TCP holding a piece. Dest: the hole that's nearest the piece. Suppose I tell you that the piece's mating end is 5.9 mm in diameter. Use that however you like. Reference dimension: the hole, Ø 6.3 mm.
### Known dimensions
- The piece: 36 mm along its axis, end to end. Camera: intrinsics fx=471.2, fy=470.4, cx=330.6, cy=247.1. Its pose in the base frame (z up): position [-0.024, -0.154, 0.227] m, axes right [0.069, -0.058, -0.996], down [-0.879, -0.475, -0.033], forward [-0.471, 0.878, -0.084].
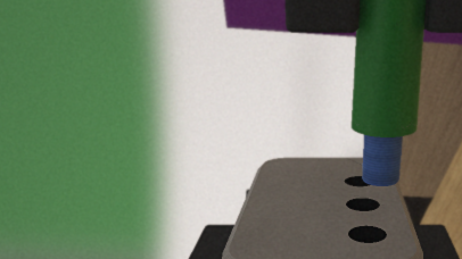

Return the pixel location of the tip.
x=380, y=179
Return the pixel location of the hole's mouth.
x=367, y=234
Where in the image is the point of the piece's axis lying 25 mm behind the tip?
x=391, y=4
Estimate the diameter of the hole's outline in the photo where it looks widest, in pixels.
39 px
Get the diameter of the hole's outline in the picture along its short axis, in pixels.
17 px
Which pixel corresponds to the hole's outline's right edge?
x=386, y=234
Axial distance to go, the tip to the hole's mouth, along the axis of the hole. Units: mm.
8 mm
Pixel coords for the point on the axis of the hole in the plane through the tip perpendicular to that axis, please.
x=369, y=186
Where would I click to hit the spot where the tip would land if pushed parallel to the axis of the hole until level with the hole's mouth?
x=378, y=225
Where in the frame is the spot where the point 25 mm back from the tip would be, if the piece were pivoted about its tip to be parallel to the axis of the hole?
x=389, y=4
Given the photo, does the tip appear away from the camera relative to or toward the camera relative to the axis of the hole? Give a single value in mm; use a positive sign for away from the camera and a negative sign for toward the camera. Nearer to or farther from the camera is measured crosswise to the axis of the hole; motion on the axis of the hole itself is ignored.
3
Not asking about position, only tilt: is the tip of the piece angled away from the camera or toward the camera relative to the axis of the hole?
away
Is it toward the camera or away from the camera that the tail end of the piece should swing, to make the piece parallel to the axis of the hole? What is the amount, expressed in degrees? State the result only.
away, 2 degrees
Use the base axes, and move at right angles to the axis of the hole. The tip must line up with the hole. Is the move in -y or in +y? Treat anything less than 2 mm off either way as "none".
-y
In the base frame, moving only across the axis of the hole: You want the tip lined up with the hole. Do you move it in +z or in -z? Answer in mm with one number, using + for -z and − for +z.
-2
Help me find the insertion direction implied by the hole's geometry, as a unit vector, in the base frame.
[-1.00, 0.00, -0.07]
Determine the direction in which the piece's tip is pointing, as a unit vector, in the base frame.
[-1.00, 0.03, -0.07]
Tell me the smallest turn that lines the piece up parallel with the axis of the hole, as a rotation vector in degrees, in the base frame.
[0, 0, 2]
